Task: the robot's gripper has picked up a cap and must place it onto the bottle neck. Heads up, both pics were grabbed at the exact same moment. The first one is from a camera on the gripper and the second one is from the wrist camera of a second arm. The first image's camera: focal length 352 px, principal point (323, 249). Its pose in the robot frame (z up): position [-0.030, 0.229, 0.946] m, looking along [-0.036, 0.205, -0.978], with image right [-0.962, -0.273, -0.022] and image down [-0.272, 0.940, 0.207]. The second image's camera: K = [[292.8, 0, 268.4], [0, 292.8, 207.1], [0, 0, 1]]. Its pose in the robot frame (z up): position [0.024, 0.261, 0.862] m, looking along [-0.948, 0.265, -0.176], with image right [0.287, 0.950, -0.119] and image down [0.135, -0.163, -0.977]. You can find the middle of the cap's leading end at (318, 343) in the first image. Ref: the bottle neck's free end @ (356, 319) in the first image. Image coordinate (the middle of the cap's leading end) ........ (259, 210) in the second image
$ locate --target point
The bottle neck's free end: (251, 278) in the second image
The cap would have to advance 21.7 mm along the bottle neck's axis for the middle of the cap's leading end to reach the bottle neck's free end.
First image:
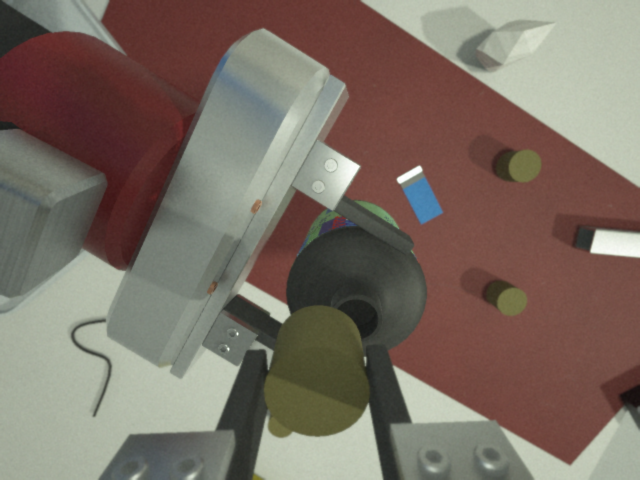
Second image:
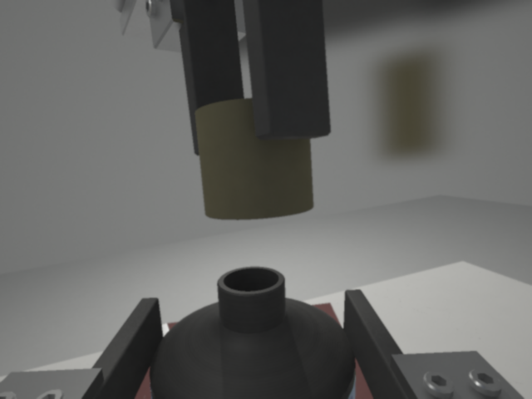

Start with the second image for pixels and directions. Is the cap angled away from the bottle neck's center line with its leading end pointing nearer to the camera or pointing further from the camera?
nearer

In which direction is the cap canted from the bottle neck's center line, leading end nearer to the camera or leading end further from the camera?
nearer

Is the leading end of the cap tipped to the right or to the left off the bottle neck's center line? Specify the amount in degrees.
right, 2°

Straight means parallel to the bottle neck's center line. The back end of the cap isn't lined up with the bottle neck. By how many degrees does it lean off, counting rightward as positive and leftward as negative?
-2°

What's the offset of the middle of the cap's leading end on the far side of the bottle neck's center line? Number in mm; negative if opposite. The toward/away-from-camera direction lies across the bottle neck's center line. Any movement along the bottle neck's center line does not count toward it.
-11

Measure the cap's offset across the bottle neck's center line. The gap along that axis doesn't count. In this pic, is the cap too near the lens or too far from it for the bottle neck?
Too near

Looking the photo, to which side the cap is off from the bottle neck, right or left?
Right

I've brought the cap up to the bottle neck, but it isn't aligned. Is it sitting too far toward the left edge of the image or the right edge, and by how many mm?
The right edge, 3 mm
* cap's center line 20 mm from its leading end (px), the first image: (317, 387)
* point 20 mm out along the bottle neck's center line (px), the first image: (357, 351)
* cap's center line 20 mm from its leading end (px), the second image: (253, 121)
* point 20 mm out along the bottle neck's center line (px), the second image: (248, 208)
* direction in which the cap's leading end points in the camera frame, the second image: [0.07, 0.99, 0.13]
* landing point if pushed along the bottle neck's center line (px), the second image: (262, 297)
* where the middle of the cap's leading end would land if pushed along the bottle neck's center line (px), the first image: (324, 310)

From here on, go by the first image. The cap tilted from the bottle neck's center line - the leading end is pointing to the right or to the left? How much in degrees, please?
left, 4°
